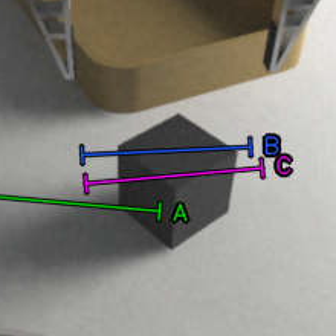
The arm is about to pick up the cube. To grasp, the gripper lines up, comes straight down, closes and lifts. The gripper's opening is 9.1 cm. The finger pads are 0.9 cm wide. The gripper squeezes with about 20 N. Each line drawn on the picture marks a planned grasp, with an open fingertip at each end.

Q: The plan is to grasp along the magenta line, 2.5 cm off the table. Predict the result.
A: It's held firmly, and lifts cleanly.
